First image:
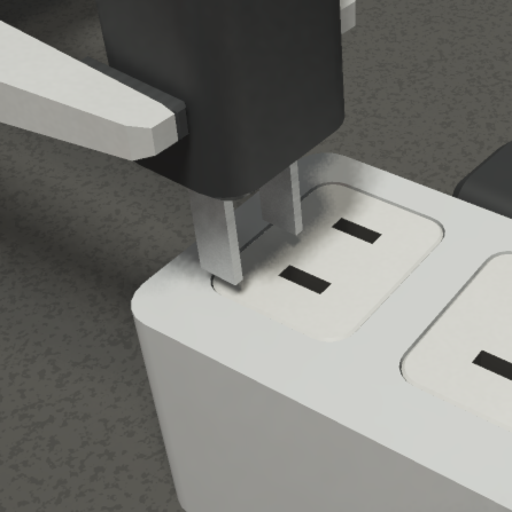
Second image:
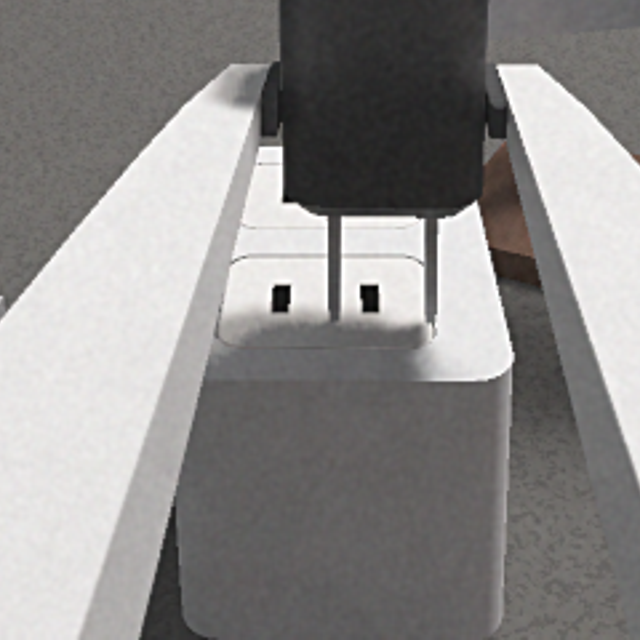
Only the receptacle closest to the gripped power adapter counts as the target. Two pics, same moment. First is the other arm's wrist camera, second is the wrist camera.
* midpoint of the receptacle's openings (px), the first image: (331, 254)
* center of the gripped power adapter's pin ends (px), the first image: (253, 250)
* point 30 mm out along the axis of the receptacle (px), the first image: (318, 77)
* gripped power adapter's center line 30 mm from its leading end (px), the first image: (231, 68)
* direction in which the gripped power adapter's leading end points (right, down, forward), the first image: [-0.03, 0.79, 0.62]
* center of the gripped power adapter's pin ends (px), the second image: (382, 311)
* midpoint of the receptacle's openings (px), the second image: (325, 298)
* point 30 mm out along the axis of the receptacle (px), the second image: (322, 104)
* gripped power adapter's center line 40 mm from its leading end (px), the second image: (382, 30)
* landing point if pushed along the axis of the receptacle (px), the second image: (382, 330)
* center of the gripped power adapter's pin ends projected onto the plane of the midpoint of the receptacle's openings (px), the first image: (255, 266)

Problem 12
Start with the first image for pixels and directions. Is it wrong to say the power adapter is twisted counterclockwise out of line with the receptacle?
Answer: Yes

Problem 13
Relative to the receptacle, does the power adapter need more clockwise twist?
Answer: No.

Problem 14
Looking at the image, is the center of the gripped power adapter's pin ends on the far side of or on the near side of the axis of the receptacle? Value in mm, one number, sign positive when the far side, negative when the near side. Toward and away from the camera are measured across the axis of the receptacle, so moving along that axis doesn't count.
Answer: -0.7

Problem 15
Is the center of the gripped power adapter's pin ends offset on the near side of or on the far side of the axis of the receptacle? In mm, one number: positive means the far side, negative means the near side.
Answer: -0.7
